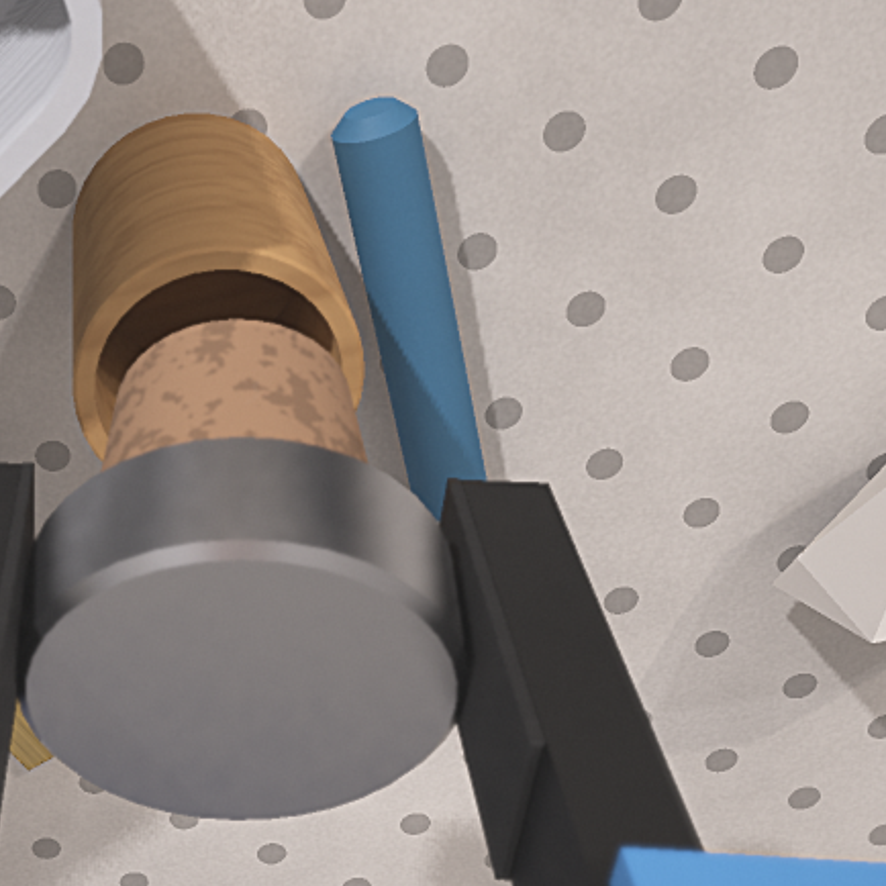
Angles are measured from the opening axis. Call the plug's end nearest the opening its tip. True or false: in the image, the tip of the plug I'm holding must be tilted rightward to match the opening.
False

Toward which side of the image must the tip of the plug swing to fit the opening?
Left

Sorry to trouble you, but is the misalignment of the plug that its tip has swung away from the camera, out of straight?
No

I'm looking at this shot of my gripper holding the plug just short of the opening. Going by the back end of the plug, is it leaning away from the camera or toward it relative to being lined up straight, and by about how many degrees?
Away from the camera, 12°

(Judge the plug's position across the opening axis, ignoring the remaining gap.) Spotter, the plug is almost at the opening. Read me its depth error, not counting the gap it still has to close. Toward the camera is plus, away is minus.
+4.1 mm

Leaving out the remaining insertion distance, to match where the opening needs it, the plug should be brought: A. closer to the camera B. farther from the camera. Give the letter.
B

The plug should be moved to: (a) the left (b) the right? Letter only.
a

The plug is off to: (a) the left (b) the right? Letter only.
b

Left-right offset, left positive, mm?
-0.9 mm
